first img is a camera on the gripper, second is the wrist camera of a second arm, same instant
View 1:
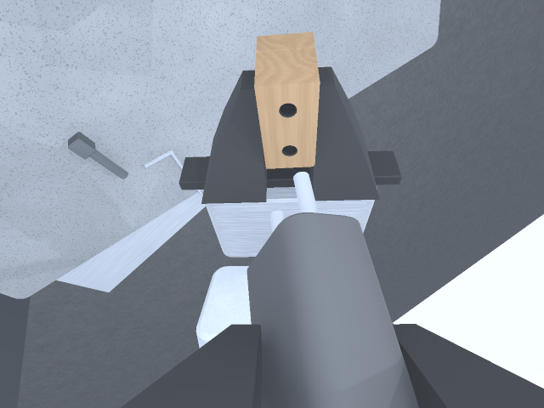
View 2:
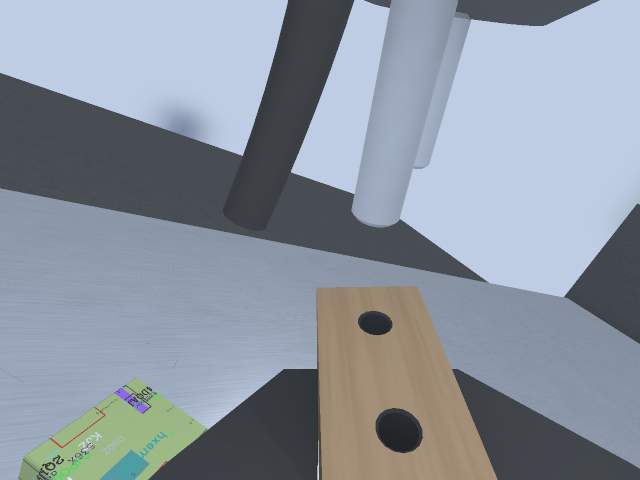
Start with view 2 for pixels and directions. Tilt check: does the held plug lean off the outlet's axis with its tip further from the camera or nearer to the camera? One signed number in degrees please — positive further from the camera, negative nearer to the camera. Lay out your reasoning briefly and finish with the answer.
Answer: If it were straight, the held plug would be seen about 68° from end-on
It's seen about 70° from end-on
Its rear end leans 70 - 68 = 2° further from the camera, so its tip points nearer to the camera
Answer: -2
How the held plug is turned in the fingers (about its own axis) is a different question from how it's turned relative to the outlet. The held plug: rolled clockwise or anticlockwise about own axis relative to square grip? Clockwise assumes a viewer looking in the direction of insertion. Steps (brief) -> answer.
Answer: Across its tip, its midline runs from (378, 181) to (414, 191)
Square in the fingers, that would run from (378, 183) to (414, 188)
So it's rolled about 21° clockwise
Answer: Clockwise
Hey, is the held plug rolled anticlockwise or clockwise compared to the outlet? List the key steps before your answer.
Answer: Across its tip, its midline runs from (378, 181) to (414, 191)
Matched to the outlet, that would run from (378, 184) to (414, 188)
So it's rolled about 24° clockwise
Answer: Clockwise
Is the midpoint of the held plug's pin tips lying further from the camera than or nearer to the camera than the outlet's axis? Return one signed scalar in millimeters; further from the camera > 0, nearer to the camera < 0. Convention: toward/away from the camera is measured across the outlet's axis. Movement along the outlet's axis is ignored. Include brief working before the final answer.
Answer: View 2: tip at (396, 186), outlet at (385, 367)
View 1: tip at (287, 195), outlet at (288, 132)
Let g be the gap along the axis, d the offset away from view 2's camera, and s the offset to the right in view 2
s ≈ -1.5 mm
In view 2 it looks 19.3 mm out along the axis: 0.65 g + 0.76 d + 0.01 s = 19.3
In view 1 it looks 18.3 mm out along the axis: 0.69 g - 0.7 d + 0.19 s = 18.3
Solving: g = 28.2 mm, d = 1.3 mm
Answer: +1.3
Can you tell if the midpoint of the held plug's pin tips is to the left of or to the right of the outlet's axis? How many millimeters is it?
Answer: Left, 1.5 mm
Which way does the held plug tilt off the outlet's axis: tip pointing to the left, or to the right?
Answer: Left
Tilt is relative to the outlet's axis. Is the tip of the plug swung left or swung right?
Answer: It's swung left.
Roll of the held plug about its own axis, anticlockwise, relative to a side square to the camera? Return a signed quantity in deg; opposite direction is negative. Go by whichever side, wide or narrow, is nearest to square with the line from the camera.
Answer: -7
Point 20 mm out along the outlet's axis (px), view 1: (290, 177)
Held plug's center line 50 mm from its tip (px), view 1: (324, 391)
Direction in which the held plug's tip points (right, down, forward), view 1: [-0.12, -0.83, 0.55]
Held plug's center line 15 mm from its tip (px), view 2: (434, 34)
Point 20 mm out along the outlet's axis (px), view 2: (400, 254)
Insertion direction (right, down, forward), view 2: [0.00, 0.86, 0.51]
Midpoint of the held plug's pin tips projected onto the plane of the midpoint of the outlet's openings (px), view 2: (376, 359)
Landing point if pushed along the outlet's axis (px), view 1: (285, 128)
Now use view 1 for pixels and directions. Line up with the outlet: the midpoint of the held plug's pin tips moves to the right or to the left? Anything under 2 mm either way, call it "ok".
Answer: ok
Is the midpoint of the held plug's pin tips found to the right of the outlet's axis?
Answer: No
